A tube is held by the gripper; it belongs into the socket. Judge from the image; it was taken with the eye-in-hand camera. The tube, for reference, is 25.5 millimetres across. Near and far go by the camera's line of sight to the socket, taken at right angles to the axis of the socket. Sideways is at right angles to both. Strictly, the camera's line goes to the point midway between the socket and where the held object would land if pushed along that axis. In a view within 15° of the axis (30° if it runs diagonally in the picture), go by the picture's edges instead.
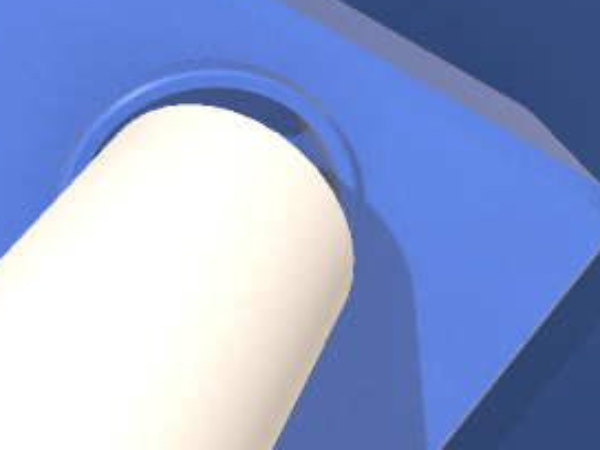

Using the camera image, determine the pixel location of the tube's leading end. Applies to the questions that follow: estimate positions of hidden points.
[218, 228]
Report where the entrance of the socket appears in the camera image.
[209, 207]
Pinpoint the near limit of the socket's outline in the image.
[165, 96]
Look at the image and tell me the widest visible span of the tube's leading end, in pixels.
284 px
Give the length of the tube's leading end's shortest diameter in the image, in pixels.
213 px
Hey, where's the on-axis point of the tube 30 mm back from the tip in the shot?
[85, 419]
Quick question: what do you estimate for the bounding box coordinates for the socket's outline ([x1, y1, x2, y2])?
[79, 88, 340, 321]
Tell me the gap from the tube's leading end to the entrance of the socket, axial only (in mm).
6.9 mm
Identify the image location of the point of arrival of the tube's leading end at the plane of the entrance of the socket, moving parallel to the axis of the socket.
[203, 191]
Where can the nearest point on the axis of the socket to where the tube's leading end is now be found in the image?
[224, 245]
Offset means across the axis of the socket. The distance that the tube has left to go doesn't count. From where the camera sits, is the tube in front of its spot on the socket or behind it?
in front
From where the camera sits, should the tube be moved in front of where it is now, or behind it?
behind
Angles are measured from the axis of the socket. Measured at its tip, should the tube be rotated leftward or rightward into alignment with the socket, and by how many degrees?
Leftward, 30°
